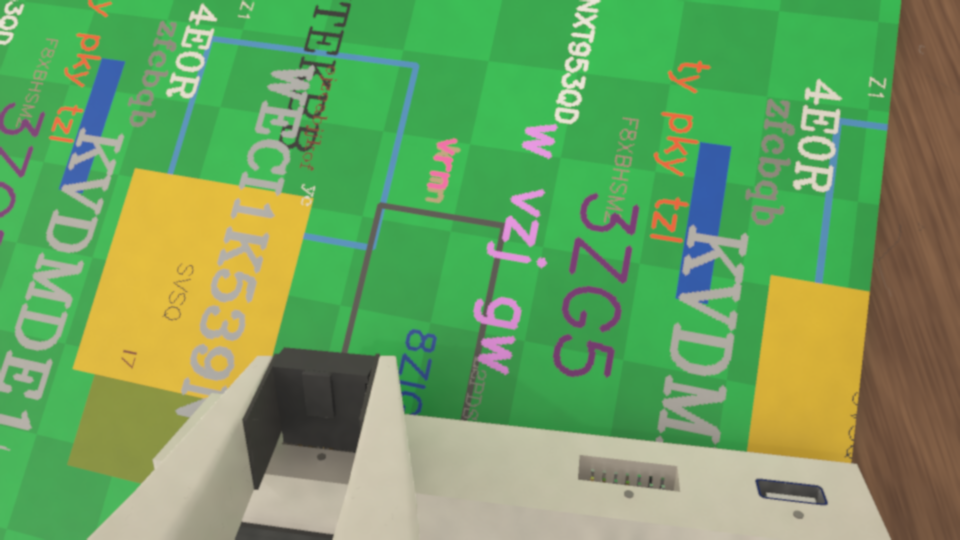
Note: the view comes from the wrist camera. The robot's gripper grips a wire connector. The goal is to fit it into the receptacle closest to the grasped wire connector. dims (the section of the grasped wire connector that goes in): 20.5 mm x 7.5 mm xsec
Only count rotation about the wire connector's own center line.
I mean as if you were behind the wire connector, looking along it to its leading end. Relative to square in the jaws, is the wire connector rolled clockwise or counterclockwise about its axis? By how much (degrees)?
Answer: 10° clockwise
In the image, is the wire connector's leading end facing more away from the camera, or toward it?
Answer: away
